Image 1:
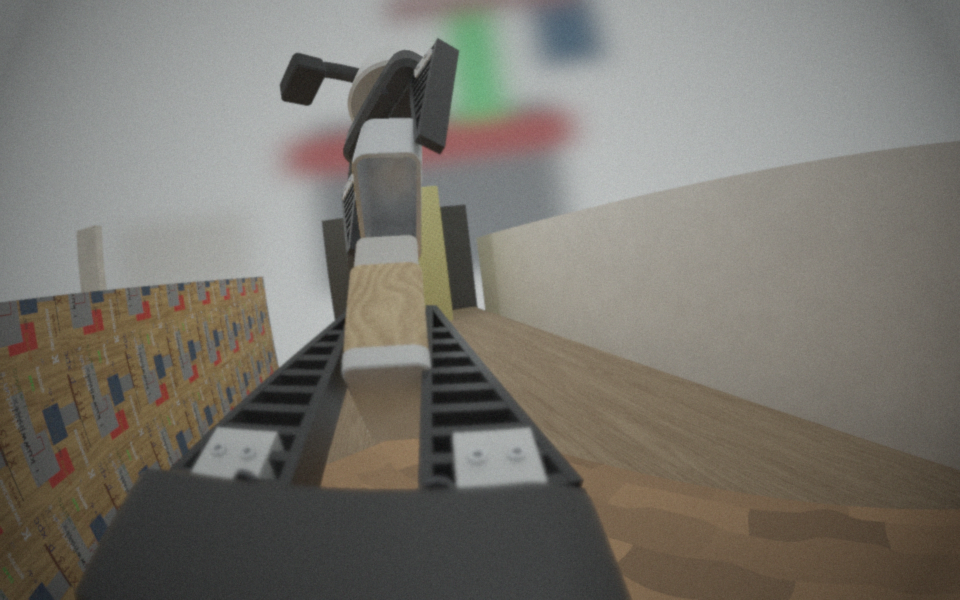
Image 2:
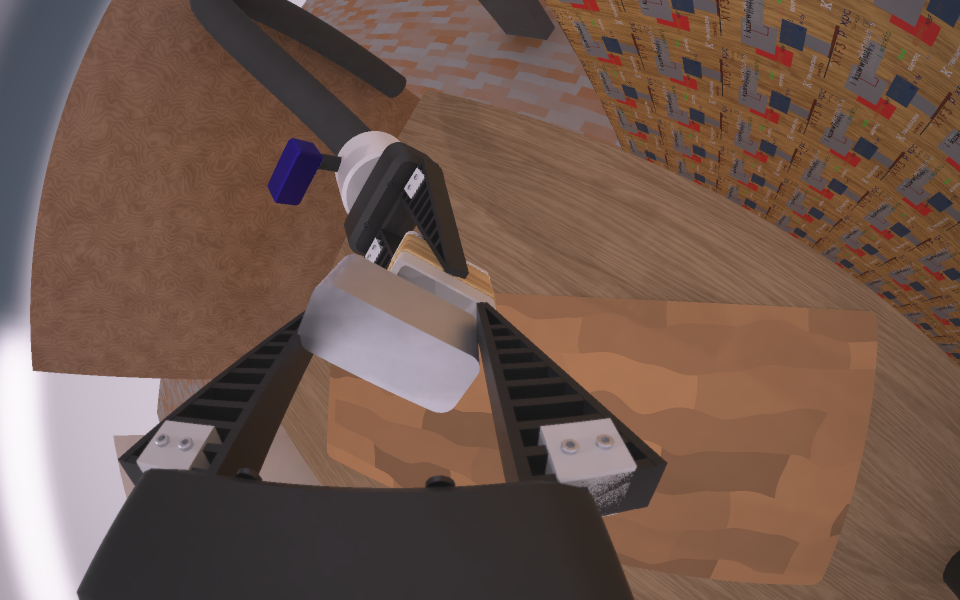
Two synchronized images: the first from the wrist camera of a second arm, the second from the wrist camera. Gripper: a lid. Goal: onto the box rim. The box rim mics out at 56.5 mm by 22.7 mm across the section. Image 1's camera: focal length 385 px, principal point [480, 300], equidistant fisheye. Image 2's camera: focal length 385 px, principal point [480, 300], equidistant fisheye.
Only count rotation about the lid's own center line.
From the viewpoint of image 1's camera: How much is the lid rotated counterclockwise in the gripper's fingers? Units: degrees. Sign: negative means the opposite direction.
+30
